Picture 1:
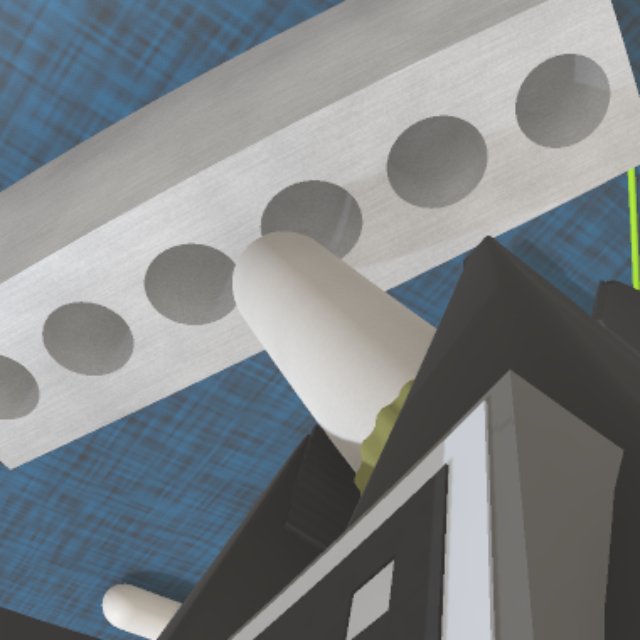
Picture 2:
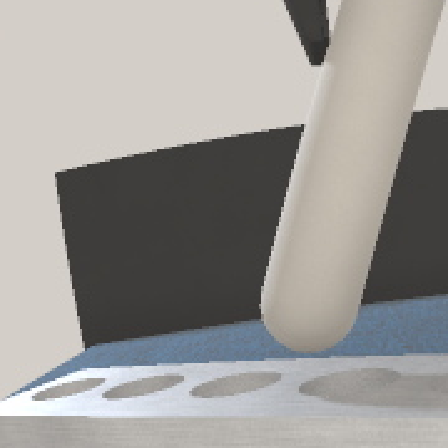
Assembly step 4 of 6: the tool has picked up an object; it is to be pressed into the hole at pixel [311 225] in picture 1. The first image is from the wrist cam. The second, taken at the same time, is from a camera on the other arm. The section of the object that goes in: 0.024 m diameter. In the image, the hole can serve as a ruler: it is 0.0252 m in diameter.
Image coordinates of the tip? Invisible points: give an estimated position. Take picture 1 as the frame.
(272, 271)

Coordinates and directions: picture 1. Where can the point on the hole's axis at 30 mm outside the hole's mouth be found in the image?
(326, 299)

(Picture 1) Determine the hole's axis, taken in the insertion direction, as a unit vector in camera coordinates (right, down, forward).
[-0.27, -0.49, 0.83]

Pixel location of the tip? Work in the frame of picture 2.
(298, 350)

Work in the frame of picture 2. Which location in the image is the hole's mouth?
(349, 381)

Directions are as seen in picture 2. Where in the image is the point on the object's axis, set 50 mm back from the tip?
(349, 151)

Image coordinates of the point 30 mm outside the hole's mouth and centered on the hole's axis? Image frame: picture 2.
(332, 258)

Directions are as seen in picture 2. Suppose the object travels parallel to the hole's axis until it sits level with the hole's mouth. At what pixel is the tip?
(303, 383)

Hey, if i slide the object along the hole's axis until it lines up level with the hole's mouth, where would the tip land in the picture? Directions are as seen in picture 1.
(270, 251)

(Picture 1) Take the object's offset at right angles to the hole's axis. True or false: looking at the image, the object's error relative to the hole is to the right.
False

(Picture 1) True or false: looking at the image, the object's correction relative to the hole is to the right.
True

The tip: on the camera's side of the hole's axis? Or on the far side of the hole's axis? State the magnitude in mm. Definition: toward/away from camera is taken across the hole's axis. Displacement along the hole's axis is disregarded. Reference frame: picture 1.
far side, 5.6 mm

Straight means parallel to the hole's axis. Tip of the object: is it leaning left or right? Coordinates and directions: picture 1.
Left.

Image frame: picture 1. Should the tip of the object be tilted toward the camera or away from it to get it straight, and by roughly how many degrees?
Toward the camera, 17°

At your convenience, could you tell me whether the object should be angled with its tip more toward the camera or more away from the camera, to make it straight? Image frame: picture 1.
Toward

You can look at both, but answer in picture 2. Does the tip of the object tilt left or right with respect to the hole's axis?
left

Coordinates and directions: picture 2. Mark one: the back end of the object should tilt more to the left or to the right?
left
